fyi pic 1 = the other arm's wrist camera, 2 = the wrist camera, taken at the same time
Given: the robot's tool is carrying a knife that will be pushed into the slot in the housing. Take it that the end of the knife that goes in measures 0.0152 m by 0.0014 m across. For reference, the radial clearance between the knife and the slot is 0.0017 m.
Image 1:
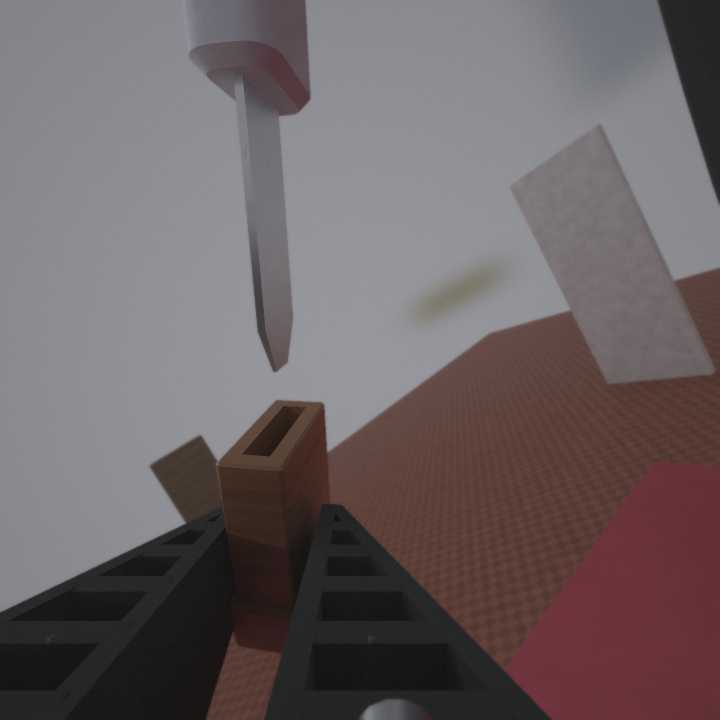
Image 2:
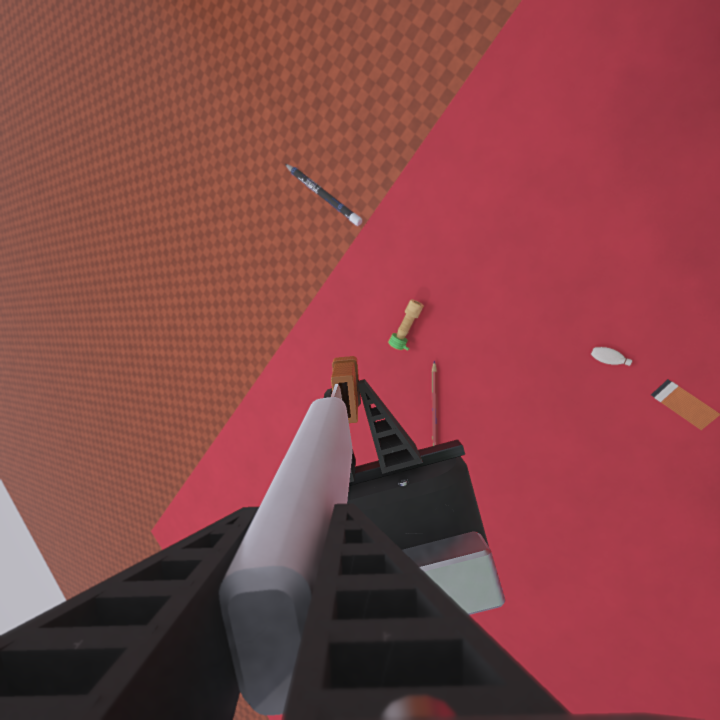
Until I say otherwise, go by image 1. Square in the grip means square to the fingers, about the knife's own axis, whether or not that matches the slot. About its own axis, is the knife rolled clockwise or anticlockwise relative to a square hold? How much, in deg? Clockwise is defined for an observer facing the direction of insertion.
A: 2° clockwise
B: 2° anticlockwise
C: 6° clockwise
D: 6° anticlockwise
D
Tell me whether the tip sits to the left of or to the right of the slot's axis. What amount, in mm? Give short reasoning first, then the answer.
Tip at (280, 366), slot at (277, 428)
Gap along the axis ≈ 9.5 mm
Pushed straight in, it lands at (285, 413)
Its miss has a component of 8.8 px to the right
Scale that way ≈ 5.51 px/mm
Offset = 8.8 / 5.51 = 1.6 mm
So: 1.6 mm right
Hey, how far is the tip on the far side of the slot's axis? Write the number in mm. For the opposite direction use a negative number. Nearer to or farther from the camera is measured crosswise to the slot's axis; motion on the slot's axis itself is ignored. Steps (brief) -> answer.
Image 1: tip at (280, 366), slot at (277, 428)
Image 2: tip at (340, 395), slot at (344, 400)
Let g be the gap along the axis, d the offset away from image 1's camera, and s the offset to the right in image 1
s ≈ 1.6 mm
In image 1 it looks 11.0 mm out along the axis: 0.89 g + 0.45 d - 0.01 s = 11.0
In image 2 it looks -2.0 mm out along the axis: 0.33 g - 0.76 d - 0.56 s = -2.0
Solving: g = 9.5 mm, d = 5.6 mm
So: 5.6
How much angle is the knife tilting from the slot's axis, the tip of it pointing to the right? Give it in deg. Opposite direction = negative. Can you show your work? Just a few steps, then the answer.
Tip at (280, 366)
50 mm back along its center line: (255, 54)
If it were straight, that would be at (250, 45)
The difference has a component of 4.0 px to the right
At about 6.85 px/mm, that's 4.0 / 6.85 = 0.6 mm
Its back end leans asin(0.6 / 50) = 1° that way, so its tip points to the left
So: -1
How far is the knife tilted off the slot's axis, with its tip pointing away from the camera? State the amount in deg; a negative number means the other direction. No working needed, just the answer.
-3
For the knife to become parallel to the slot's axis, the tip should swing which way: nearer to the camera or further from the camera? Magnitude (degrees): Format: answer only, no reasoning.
3° further
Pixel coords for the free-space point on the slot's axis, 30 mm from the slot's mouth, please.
(260, 254)
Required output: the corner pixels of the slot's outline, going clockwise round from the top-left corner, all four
(283, 405), (306, 407), (269, 456), (241, 454)
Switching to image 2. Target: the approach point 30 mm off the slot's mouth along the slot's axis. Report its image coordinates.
(341, 423)
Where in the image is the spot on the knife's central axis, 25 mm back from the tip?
(336, 411)
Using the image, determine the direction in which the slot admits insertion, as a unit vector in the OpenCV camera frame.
[0.01, -0.23, 0.97]
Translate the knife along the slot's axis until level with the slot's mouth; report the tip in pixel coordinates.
(341, 389)
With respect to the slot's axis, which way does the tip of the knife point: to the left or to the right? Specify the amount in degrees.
1° right
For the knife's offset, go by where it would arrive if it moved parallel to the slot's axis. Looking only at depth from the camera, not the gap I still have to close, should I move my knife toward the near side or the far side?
Toward the far side.
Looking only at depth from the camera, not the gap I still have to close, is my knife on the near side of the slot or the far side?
It's on the near side.
